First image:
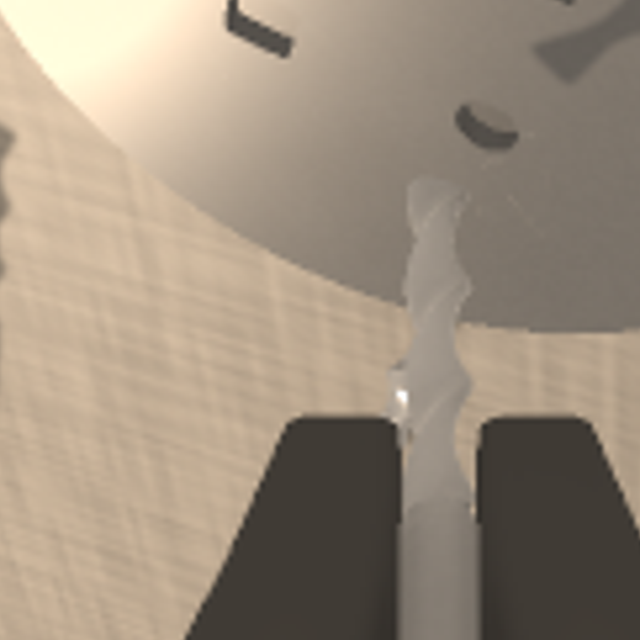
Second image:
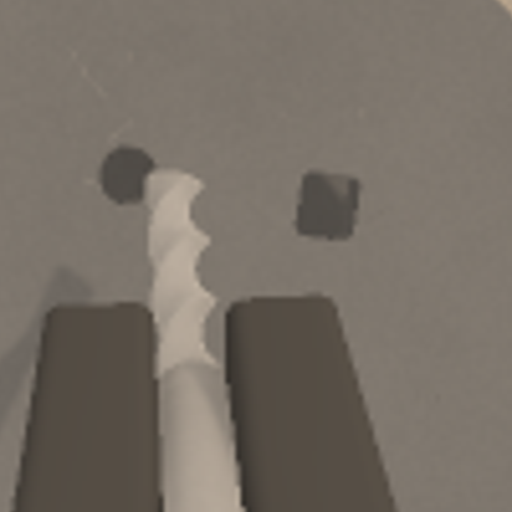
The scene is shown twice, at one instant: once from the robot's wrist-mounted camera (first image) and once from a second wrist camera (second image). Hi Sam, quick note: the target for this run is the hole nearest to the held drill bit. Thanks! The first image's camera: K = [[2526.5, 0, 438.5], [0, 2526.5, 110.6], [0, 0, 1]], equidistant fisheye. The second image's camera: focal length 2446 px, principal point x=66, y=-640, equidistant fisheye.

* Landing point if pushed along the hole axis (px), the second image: x=136, y=178
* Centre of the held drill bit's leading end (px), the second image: x=173, y=183
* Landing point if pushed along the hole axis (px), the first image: x=478, y=121
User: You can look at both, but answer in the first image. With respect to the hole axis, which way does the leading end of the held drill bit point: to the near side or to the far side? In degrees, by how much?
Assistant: Far side, 24°
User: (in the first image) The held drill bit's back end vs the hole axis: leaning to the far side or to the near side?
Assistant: Near side
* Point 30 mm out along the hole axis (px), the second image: x=293, y=195
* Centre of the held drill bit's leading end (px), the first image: x=439, y=191
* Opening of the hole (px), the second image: x=128, y=175
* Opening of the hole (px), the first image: x=486, y=126
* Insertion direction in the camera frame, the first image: [0.39, -0.67, 0.63]
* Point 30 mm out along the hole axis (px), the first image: x=318, y=424
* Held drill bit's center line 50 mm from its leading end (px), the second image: x=199, y=469
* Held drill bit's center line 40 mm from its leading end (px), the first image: x=439, y=540
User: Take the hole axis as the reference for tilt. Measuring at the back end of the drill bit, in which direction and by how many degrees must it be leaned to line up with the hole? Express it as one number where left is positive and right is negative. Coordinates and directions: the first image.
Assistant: +15°
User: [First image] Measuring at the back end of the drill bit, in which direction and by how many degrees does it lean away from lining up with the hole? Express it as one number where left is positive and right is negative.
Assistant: -15°
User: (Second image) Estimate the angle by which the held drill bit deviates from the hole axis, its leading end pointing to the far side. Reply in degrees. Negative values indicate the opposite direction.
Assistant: 20
